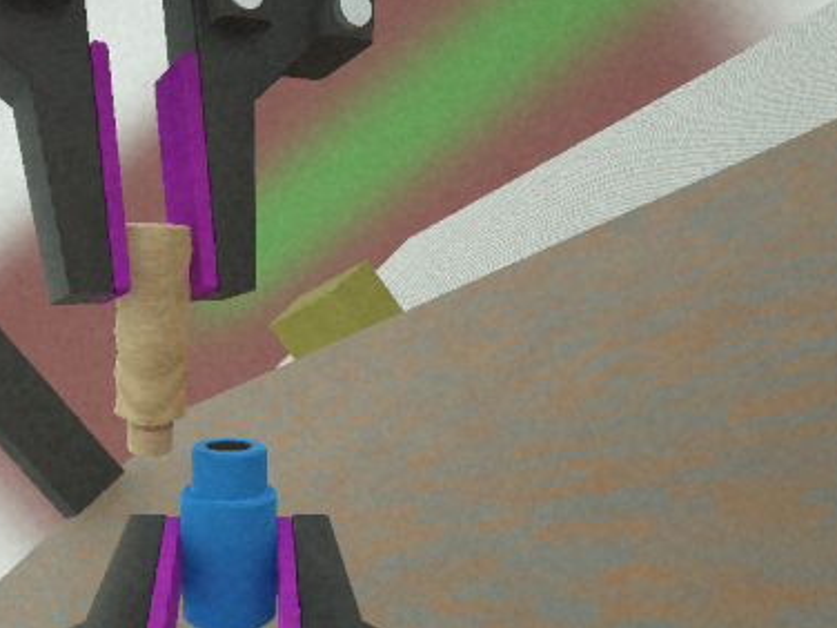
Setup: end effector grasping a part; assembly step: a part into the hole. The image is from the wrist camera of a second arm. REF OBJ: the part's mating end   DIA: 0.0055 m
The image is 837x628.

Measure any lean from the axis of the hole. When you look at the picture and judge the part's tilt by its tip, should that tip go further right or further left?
The tip should go further right.
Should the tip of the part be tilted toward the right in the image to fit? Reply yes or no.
yes
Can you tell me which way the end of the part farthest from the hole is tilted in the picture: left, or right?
Right
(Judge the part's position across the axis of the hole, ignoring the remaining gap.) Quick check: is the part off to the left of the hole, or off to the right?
It's off to the left.
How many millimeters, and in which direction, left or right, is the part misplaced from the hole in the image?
10.0 mm, left
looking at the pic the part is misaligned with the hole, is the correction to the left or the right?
to the right
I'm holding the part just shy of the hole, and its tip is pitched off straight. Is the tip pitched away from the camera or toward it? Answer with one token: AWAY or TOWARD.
AWAY
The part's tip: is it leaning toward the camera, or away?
away
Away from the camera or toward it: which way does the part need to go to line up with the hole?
away
